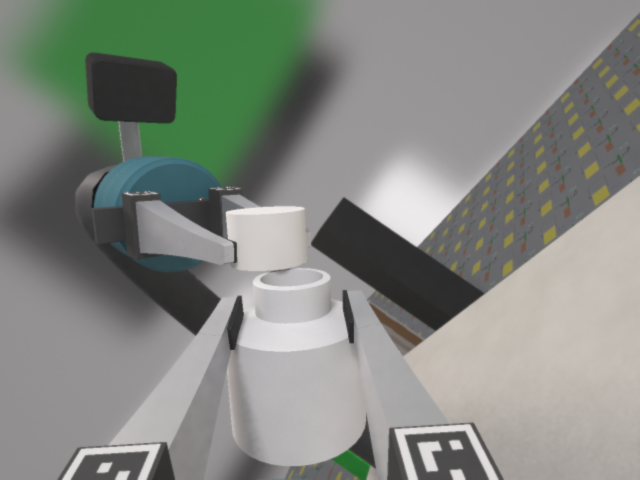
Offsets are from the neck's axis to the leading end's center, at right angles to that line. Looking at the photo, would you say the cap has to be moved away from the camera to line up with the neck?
No
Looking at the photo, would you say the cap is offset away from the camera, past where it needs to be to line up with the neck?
Yes
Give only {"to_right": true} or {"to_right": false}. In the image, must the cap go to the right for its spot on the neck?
{"to_right": true}
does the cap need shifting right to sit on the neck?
yes
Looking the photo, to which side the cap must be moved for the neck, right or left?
Right
